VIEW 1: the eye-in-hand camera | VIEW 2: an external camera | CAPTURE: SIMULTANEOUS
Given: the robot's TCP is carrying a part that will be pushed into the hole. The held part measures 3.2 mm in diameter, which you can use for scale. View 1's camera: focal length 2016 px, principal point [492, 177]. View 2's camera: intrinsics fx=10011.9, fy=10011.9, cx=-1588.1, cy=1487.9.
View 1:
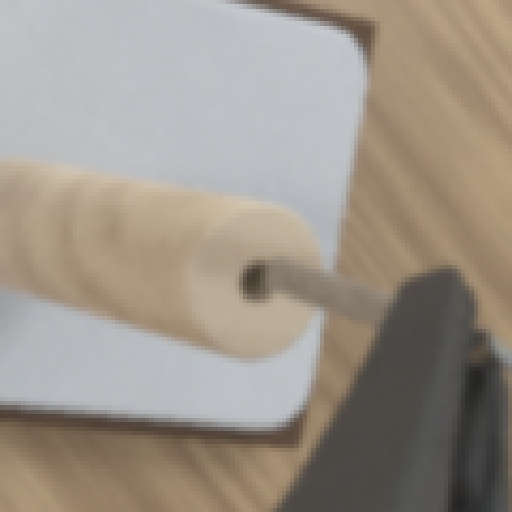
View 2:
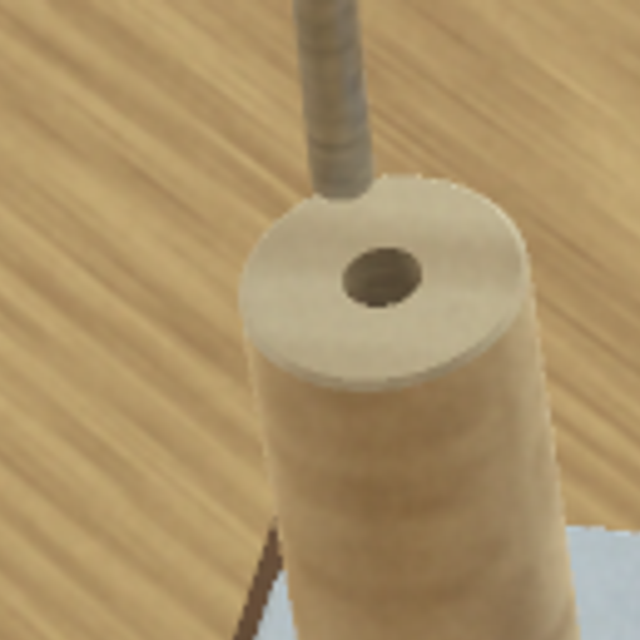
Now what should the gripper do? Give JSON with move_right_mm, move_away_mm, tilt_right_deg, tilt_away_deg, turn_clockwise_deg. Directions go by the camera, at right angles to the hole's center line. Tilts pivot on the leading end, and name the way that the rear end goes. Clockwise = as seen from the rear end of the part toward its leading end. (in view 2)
{"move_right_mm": 1.2, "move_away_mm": -1.7, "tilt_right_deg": -2, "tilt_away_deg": 5, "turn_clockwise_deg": 0}
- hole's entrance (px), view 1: [258, 282]
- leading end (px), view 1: [277, 273]
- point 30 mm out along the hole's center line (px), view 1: [458, 330]
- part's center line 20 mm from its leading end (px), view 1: [419, 324]
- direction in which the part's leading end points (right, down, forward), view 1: [-0.64, -0.17, 0.75]
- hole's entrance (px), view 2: [382, 277]
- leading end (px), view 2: [342, 180]
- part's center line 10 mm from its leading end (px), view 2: [330, 52]
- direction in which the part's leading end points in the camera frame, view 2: [0.22, 0.51, 0.83]
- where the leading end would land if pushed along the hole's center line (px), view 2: [354, 256]
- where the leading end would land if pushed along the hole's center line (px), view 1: [245, 266]
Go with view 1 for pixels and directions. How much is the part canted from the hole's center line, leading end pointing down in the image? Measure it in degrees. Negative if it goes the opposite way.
-4
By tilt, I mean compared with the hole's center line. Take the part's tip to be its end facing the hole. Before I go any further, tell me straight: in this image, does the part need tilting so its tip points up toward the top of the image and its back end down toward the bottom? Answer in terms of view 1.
No
